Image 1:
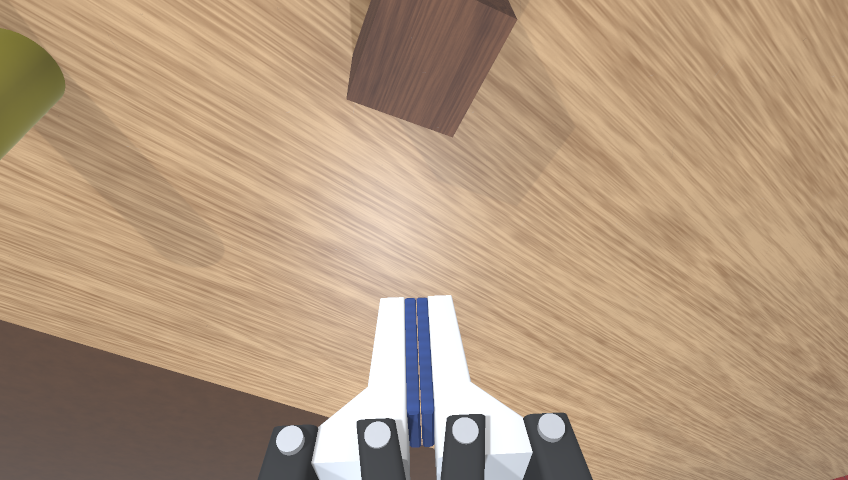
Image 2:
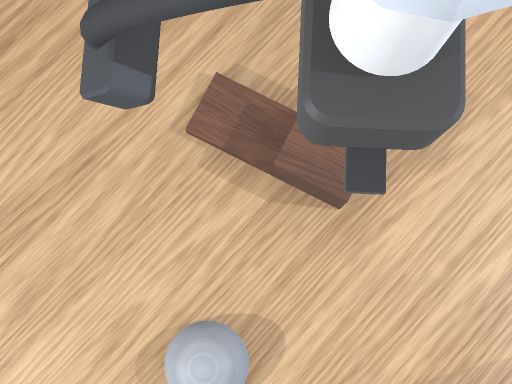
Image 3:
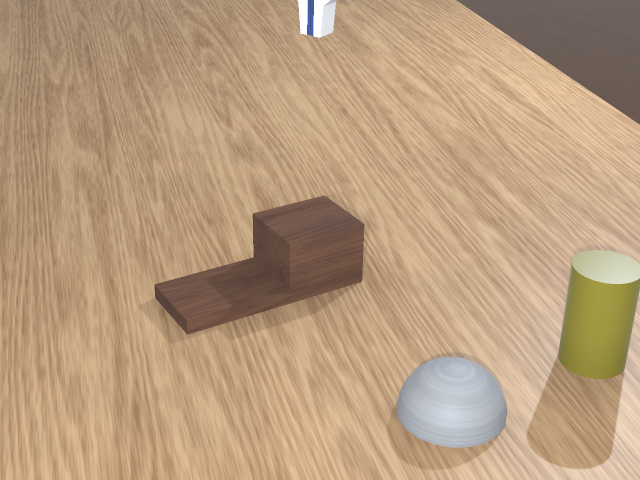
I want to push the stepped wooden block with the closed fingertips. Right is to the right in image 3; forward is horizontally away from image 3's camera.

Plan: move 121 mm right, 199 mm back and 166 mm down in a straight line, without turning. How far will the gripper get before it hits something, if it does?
All the way
